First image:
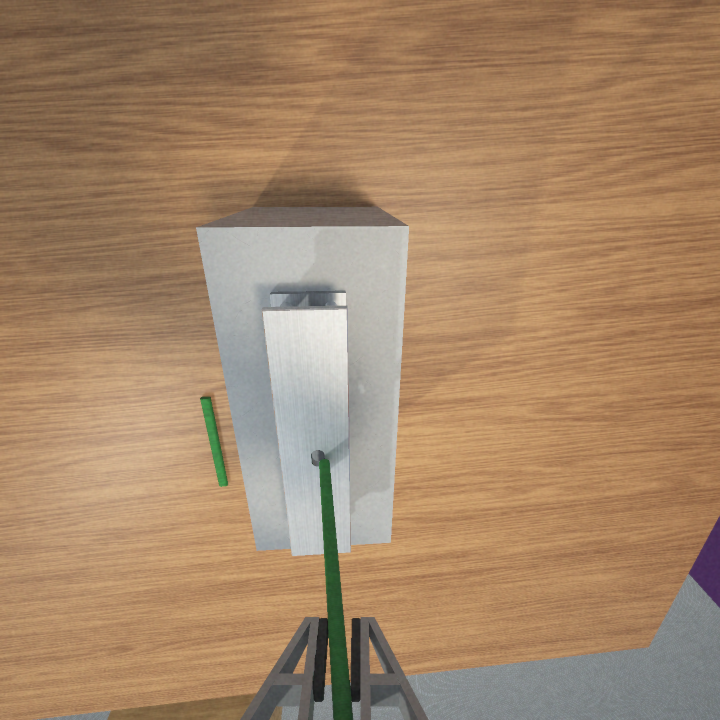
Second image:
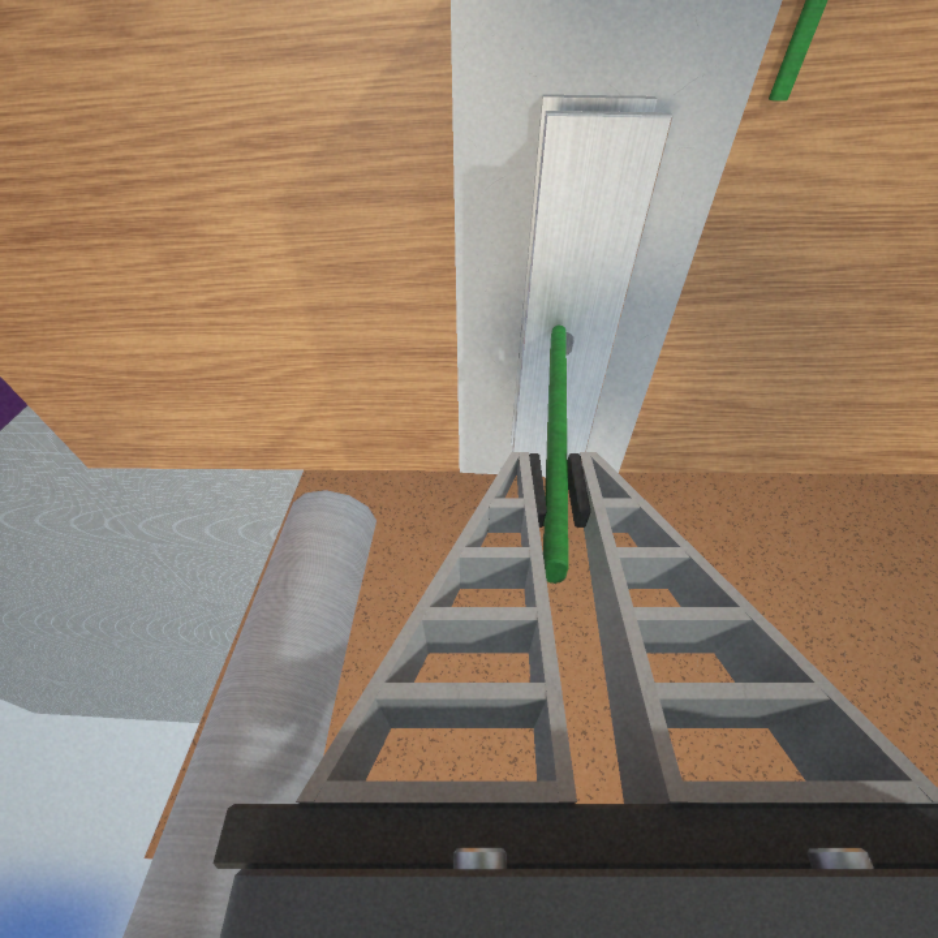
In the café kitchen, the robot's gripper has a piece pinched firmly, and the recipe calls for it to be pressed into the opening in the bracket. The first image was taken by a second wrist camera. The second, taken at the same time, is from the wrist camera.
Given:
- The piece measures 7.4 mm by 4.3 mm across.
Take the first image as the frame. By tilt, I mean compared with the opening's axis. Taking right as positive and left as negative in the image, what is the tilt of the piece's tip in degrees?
-4°
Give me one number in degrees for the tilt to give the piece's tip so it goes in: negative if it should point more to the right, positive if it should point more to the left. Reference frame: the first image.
-4°
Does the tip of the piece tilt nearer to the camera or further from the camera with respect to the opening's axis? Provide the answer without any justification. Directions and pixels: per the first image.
nearer
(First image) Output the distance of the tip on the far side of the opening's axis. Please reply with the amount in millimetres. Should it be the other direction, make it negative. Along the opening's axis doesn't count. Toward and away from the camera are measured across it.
3.0
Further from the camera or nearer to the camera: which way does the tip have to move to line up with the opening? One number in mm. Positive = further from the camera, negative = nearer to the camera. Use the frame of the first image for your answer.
-3.0
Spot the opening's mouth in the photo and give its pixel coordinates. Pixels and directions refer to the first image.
[318, 458]
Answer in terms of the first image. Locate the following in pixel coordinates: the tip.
[324, 465]
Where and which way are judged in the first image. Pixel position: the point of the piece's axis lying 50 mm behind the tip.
[334, 595]
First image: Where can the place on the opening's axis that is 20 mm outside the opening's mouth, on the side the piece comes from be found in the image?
[316, 498]
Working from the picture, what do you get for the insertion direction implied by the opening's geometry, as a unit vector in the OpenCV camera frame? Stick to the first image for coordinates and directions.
[-0.07, -0.44, 0.89]
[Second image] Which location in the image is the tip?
[558, 335]
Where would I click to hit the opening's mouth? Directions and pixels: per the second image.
[564, 344]
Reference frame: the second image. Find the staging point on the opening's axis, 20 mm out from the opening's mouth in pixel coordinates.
[569, 384]
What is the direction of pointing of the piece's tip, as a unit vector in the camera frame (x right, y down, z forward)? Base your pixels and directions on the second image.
[0.14, -0.70, 0.70]
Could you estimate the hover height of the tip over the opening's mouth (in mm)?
0.4 mm
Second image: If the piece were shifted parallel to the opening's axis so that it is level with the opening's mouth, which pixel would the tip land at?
[558, 335]
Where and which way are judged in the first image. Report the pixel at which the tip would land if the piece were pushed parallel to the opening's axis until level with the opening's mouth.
[324, 464]
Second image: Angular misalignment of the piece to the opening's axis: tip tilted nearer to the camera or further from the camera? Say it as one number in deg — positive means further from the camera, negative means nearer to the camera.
3
